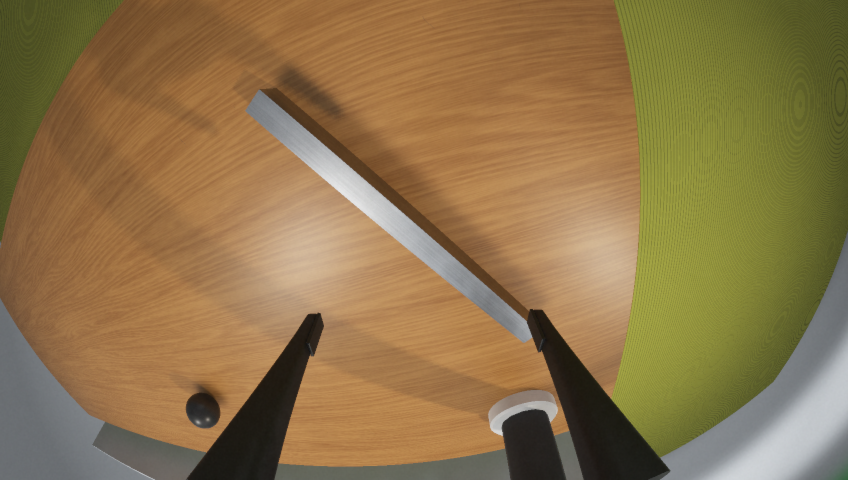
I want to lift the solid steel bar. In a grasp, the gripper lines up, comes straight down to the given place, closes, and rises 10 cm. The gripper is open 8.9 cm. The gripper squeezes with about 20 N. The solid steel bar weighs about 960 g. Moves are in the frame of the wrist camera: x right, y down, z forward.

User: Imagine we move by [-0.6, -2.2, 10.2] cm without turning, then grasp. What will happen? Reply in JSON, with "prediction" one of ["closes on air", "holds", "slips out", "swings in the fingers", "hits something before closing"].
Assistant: {"prediction": "swings in the fingers"}
